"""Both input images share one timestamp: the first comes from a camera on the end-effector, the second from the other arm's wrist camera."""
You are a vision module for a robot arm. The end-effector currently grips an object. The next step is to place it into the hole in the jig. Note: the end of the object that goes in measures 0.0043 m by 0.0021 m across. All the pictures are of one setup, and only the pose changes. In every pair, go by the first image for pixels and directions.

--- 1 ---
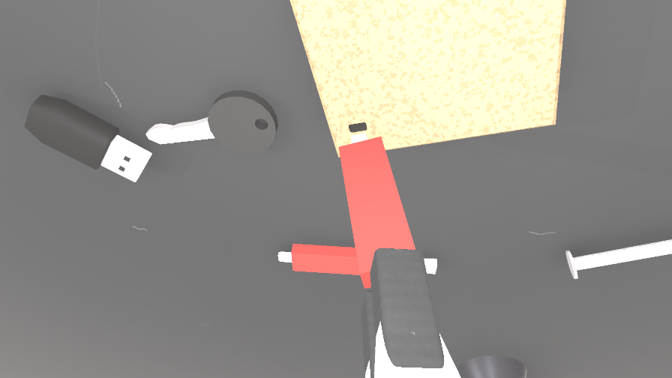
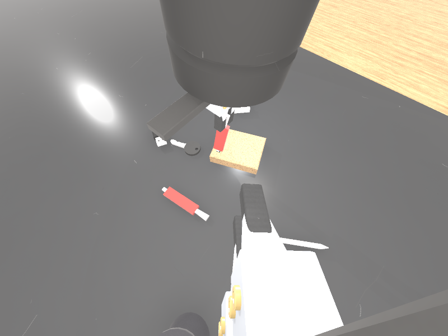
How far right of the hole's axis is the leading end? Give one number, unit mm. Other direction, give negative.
0

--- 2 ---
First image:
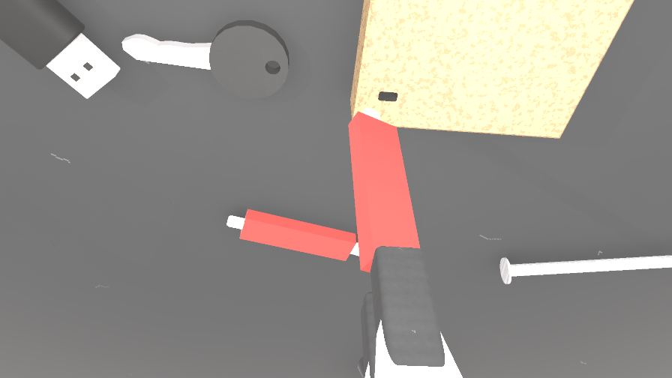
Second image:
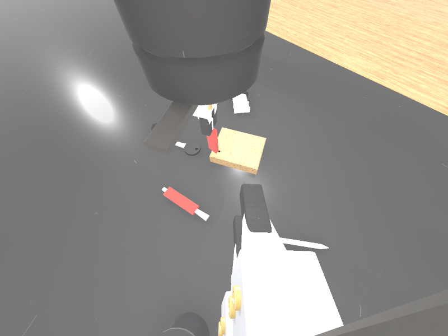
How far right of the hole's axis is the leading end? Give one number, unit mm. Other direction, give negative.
-5
